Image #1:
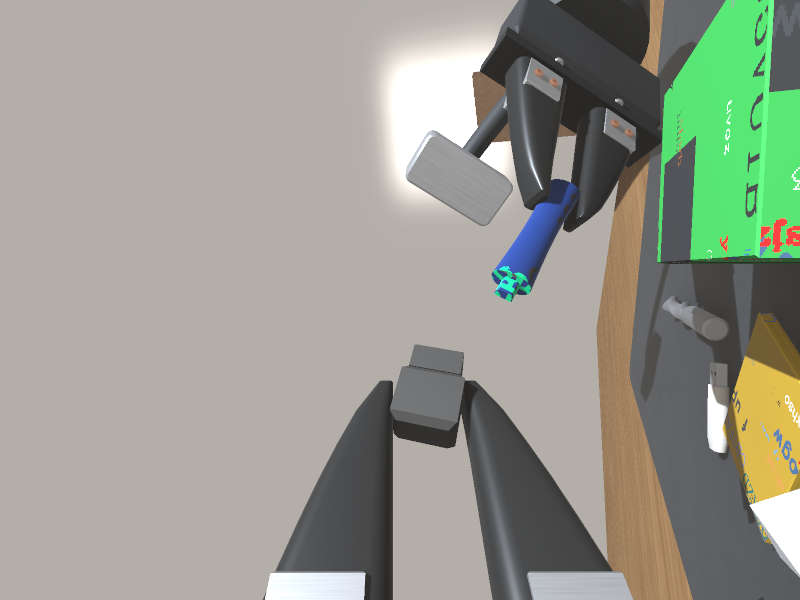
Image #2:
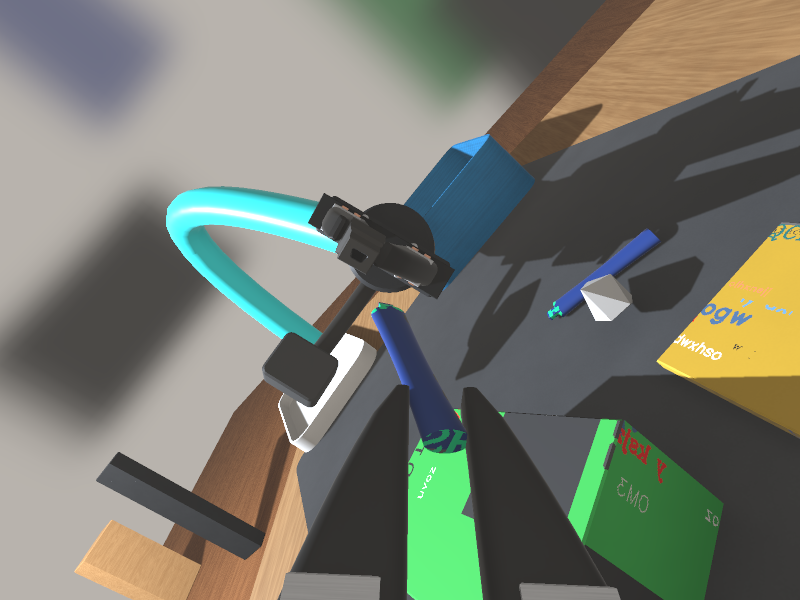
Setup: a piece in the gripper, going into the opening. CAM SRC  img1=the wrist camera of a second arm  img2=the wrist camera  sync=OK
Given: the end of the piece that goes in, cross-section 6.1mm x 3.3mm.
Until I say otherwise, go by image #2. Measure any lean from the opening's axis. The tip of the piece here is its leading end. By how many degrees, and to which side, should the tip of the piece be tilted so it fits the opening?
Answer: 16° to the right

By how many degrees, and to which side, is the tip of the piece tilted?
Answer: 16° to the left

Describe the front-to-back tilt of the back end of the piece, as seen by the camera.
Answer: Leaning away from the camera

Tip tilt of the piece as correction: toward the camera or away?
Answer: As correction, the tip should be tilted 2° away from the camera.

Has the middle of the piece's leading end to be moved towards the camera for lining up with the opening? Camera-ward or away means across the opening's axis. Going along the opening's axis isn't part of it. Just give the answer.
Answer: Yes

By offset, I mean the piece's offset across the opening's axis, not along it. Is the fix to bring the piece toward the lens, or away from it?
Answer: Toward the lens, 9.0 mm.

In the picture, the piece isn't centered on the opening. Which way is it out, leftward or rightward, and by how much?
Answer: Rightward, 13.4 mm

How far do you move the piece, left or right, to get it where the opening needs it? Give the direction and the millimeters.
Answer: 13.4 mm left

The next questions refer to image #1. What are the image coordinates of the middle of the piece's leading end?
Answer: [503, 295]

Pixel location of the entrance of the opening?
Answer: [439, 358]

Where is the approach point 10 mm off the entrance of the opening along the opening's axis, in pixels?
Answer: [445, 331]

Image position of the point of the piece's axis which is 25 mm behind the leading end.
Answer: [529, 250]

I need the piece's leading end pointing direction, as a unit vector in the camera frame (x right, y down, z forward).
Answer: [-0.50, 0.63, -0.60]

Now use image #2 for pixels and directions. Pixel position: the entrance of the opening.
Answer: [358, 256]

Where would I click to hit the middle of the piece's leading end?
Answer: [384, 306]

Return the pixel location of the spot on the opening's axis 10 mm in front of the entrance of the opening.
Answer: [355, 264]

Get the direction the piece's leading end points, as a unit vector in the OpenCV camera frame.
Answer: [-0.25, -0.49, 0.84]

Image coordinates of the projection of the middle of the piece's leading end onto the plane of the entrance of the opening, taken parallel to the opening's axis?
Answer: [386, 280]

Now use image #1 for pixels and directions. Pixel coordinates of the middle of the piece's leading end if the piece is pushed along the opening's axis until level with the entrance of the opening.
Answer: [495, 361]
